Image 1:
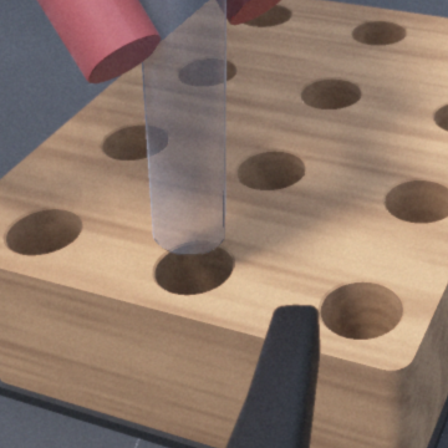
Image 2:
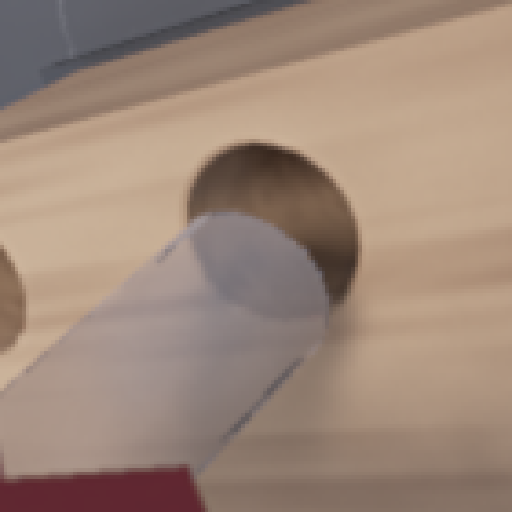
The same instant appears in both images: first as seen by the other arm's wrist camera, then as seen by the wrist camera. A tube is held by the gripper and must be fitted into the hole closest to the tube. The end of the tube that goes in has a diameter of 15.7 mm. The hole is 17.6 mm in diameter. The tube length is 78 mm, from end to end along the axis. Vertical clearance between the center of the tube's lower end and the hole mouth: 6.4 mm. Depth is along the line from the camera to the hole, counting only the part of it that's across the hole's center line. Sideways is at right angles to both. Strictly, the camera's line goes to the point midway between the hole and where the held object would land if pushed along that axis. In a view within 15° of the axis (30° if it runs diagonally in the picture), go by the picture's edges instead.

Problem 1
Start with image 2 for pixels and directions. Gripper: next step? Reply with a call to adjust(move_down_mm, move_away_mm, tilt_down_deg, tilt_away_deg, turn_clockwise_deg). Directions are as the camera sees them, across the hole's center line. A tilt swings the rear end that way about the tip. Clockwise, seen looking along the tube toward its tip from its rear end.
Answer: adjust(-2.9, 0.2, -4, -8, 0)
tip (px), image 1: [189, 236]
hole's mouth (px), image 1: [194, 267]
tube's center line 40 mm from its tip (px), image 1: [184, 63]
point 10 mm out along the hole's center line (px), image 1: [185, 232]
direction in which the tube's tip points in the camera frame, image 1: [-0.12, 0.75, 0.65]
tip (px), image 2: [254, 283]
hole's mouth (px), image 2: [266, 234]
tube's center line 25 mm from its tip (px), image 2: [92, 440]
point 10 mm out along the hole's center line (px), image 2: [213, 274]
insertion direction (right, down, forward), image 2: [0.65, -0.36, 0.67]
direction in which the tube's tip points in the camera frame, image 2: [0.66, -0.49, 0.57]
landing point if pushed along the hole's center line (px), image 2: [287, 257]
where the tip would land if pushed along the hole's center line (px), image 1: [194, 258]

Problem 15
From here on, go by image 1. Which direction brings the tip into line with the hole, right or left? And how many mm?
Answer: left, 0.5 mm

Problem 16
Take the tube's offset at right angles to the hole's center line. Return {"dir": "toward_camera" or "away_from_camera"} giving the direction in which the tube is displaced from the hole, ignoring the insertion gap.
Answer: {"dir": "away_from_camera"}
